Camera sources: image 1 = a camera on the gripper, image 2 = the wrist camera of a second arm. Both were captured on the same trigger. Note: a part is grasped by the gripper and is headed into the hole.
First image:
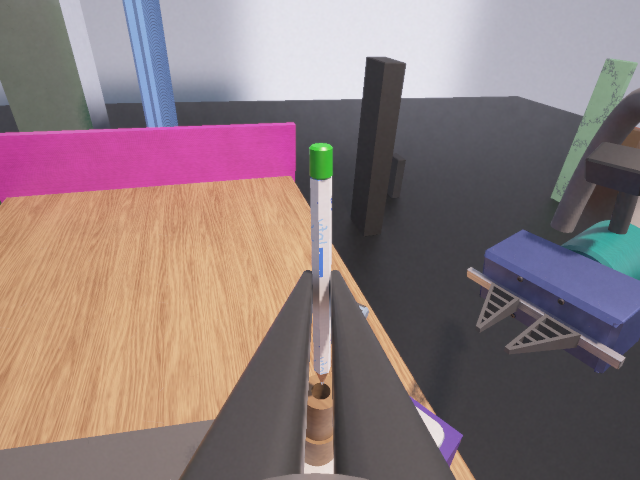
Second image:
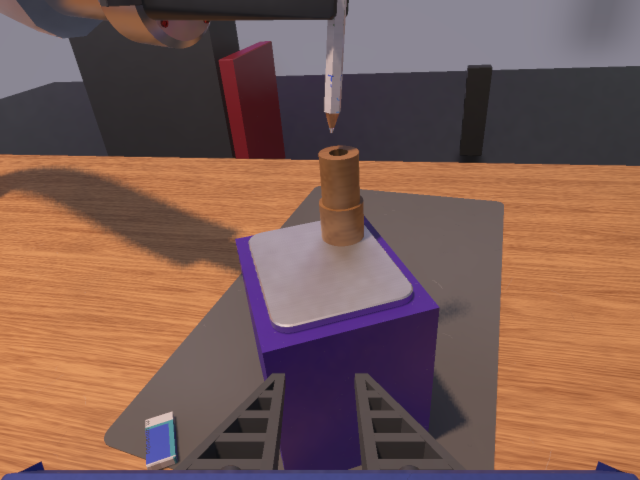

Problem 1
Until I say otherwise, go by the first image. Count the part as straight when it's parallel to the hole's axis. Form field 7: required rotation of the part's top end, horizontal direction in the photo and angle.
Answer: Right, 3°

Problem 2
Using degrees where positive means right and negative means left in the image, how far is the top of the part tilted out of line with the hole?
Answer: -3°

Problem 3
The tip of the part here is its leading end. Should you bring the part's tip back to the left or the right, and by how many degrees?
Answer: The left, 3°

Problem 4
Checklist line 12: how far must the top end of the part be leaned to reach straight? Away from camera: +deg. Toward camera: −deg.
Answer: -5°

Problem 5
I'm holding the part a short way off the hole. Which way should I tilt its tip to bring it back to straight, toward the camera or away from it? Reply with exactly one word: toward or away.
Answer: away

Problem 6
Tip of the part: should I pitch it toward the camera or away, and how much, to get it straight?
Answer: Away, 5°

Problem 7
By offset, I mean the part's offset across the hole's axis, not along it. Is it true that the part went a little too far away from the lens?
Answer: No

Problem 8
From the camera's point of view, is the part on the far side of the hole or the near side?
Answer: The near side

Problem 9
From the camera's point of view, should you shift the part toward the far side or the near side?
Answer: The far side
